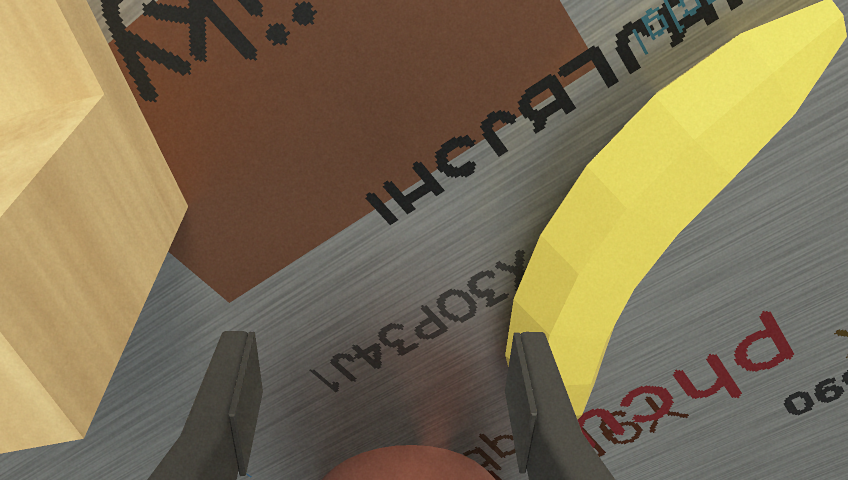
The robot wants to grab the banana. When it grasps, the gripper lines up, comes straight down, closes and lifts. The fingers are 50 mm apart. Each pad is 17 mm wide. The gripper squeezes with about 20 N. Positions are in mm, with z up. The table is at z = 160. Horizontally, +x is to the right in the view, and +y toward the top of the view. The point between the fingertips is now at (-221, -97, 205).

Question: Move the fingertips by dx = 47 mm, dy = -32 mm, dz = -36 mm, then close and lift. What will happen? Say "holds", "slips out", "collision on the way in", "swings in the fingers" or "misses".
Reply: holds
